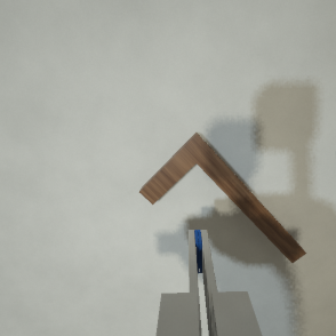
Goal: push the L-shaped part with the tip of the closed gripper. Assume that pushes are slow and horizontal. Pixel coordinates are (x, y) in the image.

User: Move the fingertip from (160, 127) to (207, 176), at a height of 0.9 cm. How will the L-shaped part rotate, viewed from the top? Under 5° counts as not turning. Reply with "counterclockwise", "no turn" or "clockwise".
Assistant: no turn
